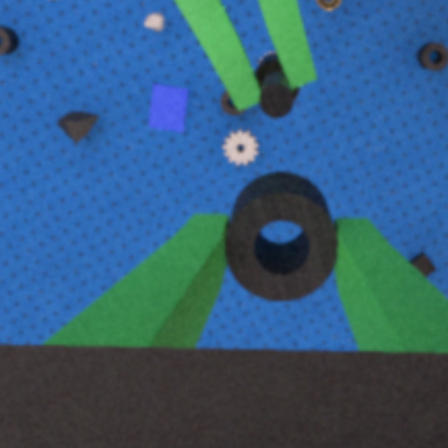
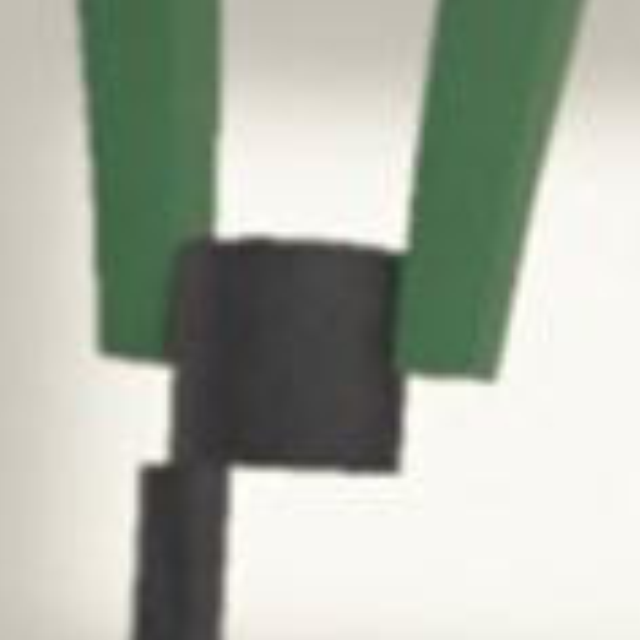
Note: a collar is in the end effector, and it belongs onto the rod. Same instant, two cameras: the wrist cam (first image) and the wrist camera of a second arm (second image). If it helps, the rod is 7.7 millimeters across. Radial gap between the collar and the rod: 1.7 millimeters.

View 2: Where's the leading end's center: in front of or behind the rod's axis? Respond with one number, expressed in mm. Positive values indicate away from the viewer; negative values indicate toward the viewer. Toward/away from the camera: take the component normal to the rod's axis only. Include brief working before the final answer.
Leading end at (284, 471), rod at (186, 462)
Gap along the axis ≈ 0.2 mm
Pushed straight on, it lands at (283, 472)
Its miss has a component of 4.9 px away from the viewer
Scale that way ≈ 0.19 px/mm
Offset = 4.9 / 0.19 = 25.8 mm
Answer: 25.8

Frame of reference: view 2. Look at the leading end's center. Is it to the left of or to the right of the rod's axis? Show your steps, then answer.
Leading end at (284, 471), rod at (186, 462)
Gap along the axis ≈ 0.2 mm
Pushed straight on, it lands at (283, 472)
Its miss has a component of 97.4 px to the right
Scale that way ≈ 11.55 px/mm
Offset = 97.4 / 11.55 = 8.4 mm
Answer: right
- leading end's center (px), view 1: (280, 219)
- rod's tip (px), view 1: (276, 100)
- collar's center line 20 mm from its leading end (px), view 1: (281, 247)
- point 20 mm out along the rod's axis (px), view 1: (277, 111)
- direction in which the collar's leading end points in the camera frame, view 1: [-0.06, -0.19, 0.98]
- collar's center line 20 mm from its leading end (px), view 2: (296, 256)
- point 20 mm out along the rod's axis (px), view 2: (199, 205)
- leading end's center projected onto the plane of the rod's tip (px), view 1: (280, 219)
